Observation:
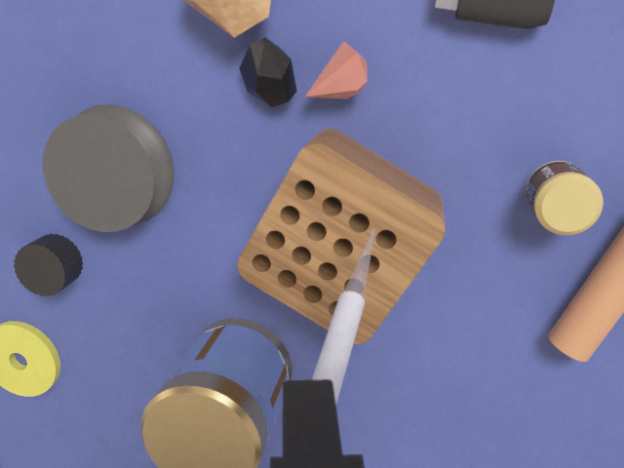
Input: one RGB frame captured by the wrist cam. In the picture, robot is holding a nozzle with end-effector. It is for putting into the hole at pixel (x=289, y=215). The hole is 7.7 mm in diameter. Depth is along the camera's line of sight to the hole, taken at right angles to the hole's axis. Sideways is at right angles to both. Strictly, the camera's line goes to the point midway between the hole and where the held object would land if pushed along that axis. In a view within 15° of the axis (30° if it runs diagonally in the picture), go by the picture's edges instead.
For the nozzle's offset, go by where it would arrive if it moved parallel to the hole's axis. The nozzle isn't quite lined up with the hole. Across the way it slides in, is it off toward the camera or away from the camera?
toward
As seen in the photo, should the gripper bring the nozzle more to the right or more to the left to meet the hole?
It should bring it more to the left.
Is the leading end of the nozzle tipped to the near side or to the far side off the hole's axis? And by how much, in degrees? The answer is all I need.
Near side, 19 deg
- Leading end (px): (373, 230)
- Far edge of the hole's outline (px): (286, 223)
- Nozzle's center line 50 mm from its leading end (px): (339, 339)
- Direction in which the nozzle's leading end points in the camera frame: [0.26, -0.61, 0.75]
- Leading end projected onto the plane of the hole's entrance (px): (378, 212)
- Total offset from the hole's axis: 33.7 mm
